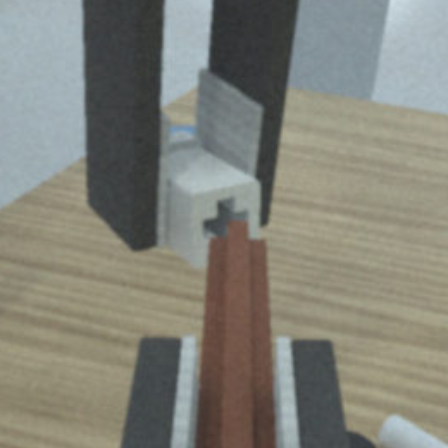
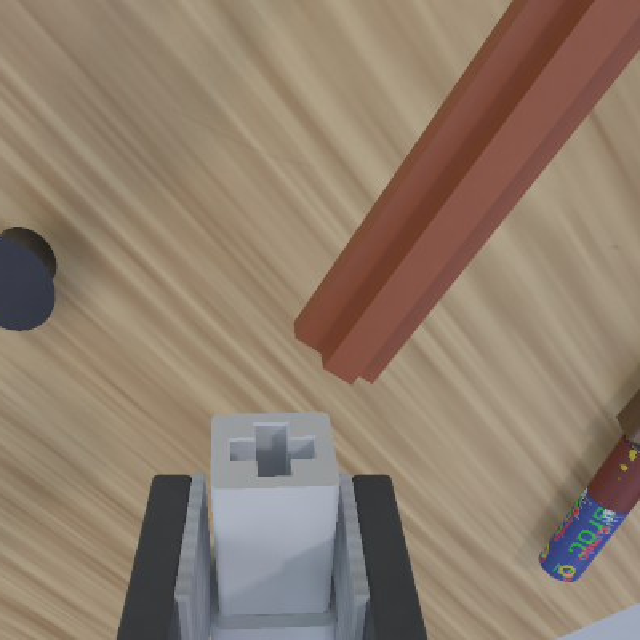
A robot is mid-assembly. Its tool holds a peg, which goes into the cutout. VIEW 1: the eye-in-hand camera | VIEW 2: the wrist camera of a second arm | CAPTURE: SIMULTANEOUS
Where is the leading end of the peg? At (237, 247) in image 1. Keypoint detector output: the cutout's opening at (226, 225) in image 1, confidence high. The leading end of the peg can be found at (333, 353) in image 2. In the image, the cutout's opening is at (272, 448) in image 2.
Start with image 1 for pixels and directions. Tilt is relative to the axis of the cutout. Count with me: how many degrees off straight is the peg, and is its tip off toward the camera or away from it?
25 degrees, away from the camera.
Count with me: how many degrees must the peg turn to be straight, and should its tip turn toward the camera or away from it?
25 degrees, toward the camera.
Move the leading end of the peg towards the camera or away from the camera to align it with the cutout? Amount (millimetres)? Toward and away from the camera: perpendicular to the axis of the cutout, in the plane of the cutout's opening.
away, 7 mm
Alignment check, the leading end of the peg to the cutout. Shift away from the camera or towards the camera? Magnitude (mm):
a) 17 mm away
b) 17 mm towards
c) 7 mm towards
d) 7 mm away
d
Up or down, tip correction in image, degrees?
Down 21°
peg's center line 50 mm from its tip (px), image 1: (235, 409)
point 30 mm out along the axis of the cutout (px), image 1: (314, 283)
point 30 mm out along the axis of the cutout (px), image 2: (274, 202)
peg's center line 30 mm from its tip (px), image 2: (528, 89)
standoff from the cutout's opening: 15 mm
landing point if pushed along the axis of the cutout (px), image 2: (326, 458)
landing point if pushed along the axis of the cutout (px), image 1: (198, 220)
